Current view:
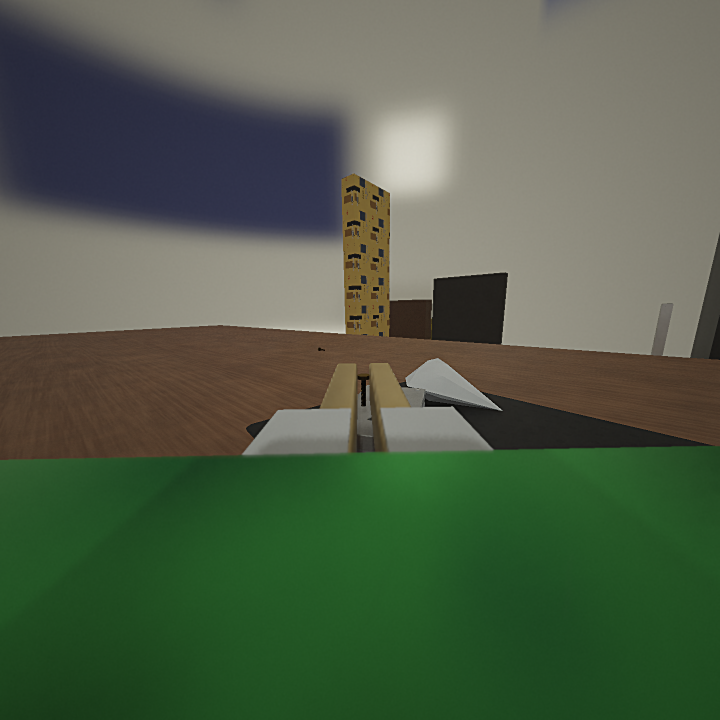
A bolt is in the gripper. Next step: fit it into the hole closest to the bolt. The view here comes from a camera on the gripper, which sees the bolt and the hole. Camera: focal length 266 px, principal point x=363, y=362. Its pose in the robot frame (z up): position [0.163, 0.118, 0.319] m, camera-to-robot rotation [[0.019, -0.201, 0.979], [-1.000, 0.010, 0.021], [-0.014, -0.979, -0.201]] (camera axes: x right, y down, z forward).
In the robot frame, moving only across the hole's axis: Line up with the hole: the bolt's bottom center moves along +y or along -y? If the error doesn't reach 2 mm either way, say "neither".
-y

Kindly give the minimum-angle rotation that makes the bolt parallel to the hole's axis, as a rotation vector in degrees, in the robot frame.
[-1, 0, 0]

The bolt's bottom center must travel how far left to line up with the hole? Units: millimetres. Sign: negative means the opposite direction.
-3.9

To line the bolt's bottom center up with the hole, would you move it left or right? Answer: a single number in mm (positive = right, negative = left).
+3.9

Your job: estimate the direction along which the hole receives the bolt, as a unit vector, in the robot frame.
[0.00, 0.00, -1.00]

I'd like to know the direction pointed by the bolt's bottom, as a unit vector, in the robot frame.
[0.00, 0.01, -1.00]

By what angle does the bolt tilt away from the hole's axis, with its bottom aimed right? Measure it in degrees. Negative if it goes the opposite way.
-1

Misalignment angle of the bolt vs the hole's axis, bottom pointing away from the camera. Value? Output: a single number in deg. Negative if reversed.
0

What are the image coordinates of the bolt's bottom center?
x=363, y=405

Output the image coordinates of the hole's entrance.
x=370, y=418

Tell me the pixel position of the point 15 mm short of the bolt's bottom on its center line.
x=363, y=380

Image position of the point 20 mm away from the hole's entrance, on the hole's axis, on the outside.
x=370, y=385

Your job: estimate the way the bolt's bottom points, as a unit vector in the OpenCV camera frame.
[0.00, 0.98, 0.20]

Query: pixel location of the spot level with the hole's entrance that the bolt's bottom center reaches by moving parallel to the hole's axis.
x=363, y=419

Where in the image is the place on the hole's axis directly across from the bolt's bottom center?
x=370, y=405

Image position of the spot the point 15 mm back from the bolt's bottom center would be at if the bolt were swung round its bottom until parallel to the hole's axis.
x=363, y=380
